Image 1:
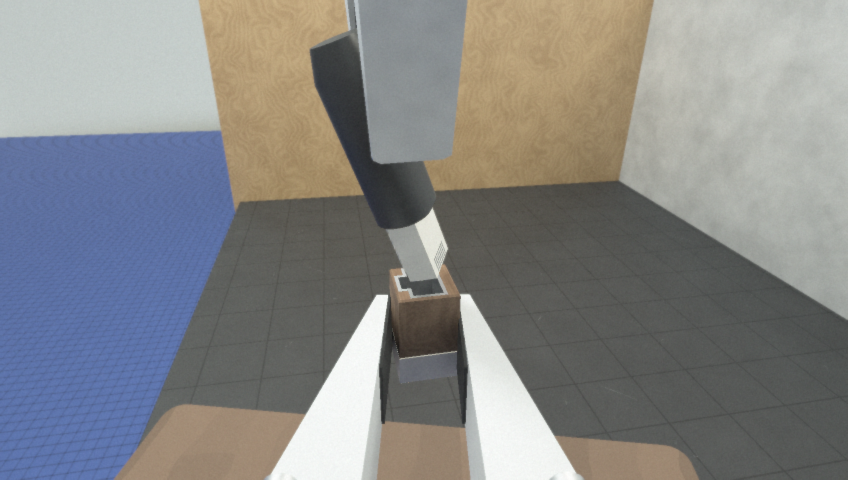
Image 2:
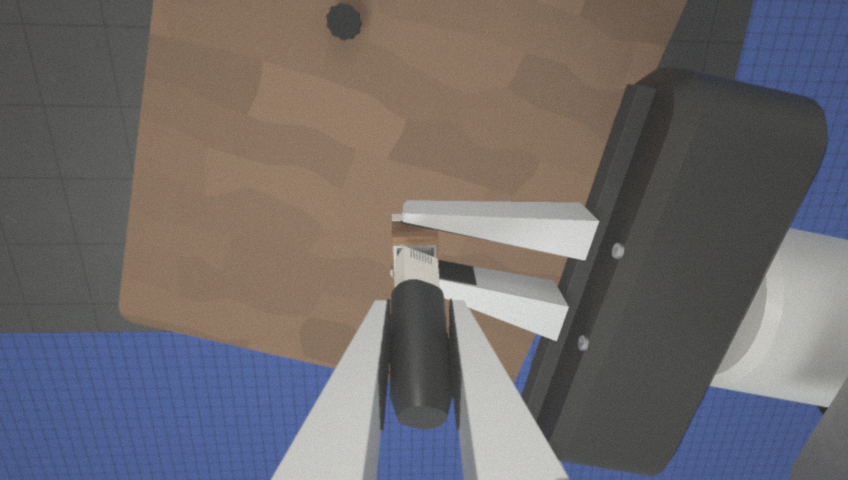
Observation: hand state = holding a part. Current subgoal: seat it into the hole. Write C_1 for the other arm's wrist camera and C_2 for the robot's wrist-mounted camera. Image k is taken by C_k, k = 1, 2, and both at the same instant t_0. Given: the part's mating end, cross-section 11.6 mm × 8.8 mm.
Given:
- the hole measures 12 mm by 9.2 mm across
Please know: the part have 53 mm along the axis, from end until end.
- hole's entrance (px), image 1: (423, 281)
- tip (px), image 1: (429, 265)
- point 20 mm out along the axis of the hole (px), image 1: (424, 202)
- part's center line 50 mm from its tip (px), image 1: (342, 52)
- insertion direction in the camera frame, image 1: [-0.01, 0.90, 0.44]
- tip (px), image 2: (415, 258)
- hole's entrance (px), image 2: (415, 257)
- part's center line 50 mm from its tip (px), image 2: (422, 406)
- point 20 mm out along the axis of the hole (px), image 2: (417, 286)
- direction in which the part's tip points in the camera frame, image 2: [-0.04, -0.66, 0.75]
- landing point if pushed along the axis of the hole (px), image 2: (415, 253)
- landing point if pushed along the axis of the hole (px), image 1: (429, 280)

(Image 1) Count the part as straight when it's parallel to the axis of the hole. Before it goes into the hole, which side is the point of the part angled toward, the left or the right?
It's angled toward the right.

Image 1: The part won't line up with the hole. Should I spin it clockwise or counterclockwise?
Spin it 27.4° counterclockwise.

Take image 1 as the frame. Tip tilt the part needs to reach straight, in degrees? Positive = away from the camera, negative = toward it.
-4.1°
